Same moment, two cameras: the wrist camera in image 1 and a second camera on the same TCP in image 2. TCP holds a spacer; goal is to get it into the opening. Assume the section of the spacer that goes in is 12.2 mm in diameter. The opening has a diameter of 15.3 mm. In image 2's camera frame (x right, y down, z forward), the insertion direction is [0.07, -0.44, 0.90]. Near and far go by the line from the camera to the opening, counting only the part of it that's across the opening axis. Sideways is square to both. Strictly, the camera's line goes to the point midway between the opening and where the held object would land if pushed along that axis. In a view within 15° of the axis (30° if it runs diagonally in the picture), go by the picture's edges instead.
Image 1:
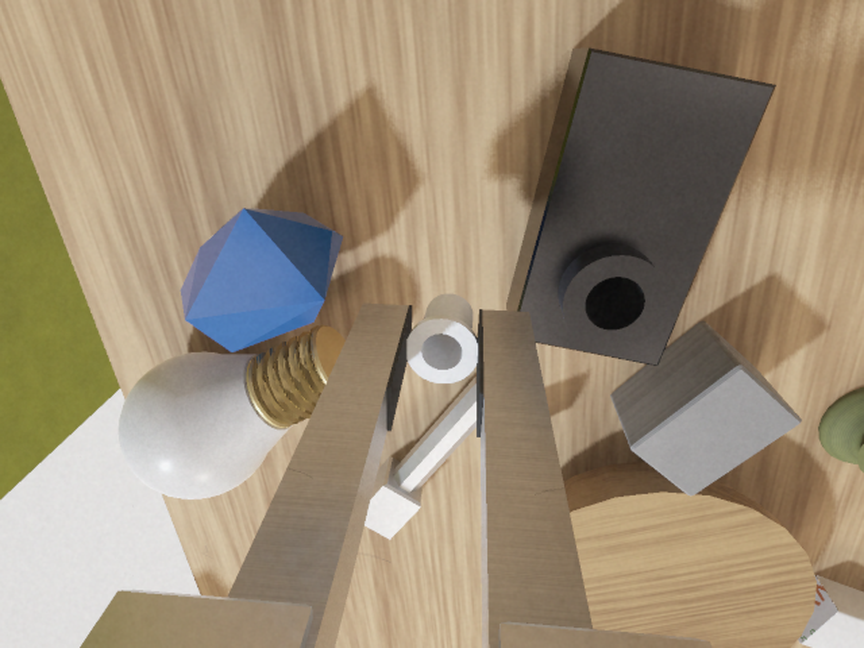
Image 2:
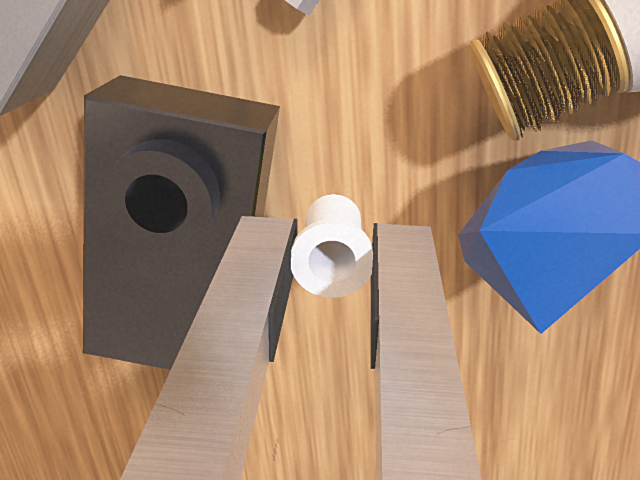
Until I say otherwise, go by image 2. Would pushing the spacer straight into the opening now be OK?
Not yet. Swing the spacer's rear end 2 degrees left, pivoting on its tip. Move the spacer 38.4 mm left and 19.8 mm away from the camera. Then guide it straight in.
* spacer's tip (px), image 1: (449, 315)
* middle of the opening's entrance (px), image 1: (614, 304)
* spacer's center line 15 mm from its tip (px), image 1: (443, 342)
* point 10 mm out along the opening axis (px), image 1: (623, 320)
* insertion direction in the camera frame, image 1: [0.07, -0.44, 0.90]
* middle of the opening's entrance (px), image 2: (156, 204)
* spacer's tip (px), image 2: (333, 219)
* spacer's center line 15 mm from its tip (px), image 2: (332, 250)
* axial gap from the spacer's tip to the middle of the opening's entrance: 8.1 mm
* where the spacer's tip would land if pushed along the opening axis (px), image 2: (335, 205)
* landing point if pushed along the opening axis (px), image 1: (450, 302)

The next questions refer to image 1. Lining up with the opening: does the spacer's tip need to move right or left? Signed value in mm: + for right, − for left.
41.8
